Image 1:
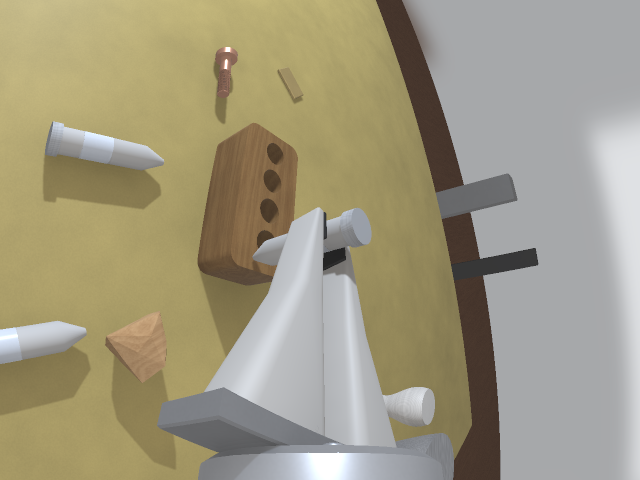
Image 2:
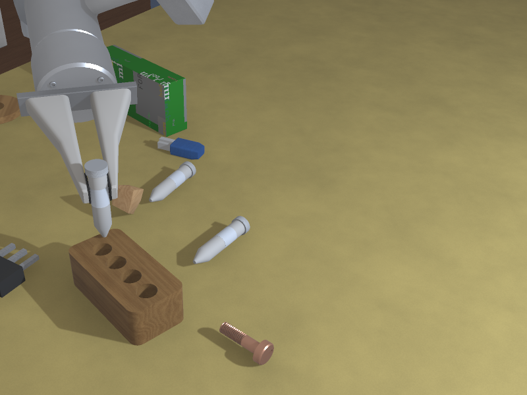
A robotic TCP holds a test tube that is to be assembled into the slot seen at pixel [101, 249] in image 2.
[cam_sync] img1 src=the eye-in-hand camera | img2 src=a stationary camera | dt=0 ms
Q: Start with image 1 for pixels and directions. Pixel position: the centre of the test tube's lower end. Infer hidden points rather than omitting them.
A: (254, 257)
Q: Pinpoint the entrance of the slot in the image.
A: (266, 243)
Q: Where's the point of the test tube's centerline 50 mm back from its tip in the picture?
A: (340, 232)
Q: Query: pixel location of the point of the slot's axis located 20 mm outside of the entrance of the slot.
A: (295, 235)
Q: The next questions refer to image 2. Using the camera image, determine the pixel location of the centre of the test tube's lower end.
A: (104, 235)
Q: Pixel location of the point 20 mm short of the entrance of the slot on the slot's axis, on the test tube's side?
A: (98, 226)
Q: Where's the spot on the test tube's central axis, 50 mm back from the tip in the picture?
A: (97, 177)
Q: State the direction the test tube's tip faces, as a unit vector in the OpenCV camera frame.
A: [-0.06, 0.80, 0.59]
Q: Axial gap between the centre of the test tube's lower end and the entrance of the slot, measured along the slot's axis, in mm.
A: 1.6 mm
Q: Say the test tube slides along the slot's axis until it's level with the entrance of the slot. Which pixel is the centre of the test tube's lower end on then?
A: (104, 237)
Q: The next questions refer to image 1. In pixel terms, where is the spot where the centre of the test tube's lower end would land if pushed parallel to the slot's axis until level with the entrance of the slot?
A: (252, 258)
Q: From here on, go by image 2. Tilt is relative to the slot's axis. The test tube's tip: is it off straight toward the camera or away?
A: Away, by 2.5°.
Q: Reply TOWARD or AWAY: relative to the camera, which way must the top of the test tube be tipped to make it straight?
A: AWAY
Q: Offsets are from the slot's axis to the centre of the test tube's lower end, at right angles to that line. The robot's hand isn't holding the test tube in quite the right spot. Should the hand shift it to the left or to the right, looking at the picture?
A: It should shift it to the left.
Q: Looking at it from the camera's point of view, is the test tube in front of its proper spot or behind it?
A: behind
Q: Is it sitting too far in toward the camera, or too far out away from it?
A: Too far out away from it
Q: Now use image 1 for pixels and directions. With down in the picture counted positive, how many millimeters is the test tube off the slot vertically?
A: 5.3 mm
